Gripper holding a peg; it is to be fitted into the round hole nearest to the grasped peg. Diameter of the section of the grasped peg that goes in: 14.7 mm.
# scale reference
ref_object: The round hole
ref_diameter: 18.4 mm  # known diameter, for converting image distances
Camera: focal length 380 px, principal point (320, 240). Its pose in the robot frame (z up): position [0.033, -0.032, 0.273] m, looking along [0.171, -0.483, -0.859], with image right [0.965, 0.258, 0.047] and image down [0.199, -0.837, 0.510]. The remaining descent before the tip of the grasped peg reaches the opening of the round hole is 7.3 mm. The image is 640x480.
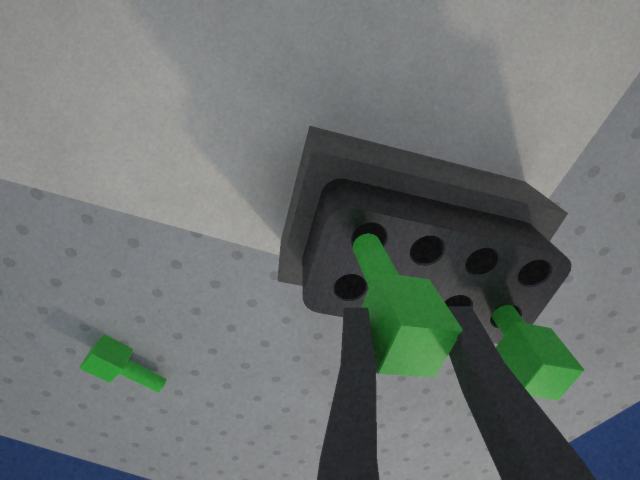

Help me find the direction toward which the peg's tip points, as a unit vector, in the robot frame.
[-0.10, -0.03, -0.99]
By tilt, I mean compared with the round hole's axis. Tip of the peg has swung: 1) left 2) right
1
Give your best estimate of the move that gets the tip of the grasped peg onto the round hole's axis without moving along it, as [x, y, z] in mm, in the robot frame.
[2.5, 0.7, 0.0]
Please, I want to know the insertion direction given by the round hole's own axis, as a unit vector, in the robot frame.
[0.00, 0.00, -1.00]
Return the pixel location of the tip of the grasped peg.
(366, 245)
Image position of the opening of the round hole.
(369, 238)
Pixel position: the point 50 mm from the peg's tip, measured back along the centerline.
(397, 308)
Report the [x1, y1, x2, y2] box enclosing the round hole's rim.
[352, 223, 386, 252]
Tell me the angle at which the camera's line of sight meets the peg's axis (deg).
35°
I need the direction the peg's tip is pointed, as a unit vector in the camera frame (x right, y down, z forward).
[-0.15, -0.50, 0.85]
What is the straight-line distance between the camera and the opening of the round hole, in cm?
20.8 cm
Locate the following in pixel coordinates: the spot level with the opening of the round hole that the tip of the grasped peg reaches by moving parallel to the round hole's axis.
(364, 238)
